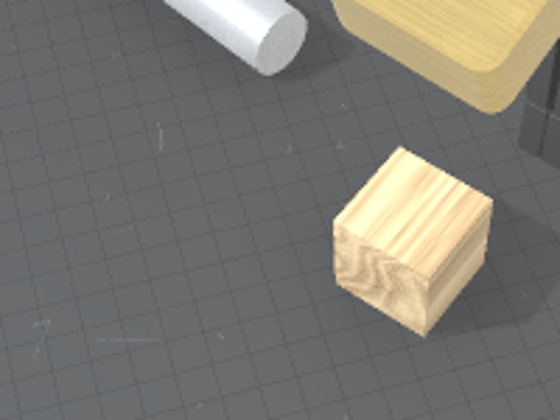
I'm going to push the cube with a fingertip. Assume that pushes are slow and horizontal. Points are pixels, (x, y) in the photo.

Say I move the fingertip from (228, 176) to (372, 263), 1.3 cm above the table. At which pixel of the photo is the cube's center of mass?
(411, 242)

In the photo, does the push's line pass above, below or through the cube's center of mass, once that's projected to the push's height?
Below it

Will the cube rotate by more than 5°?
Yes.
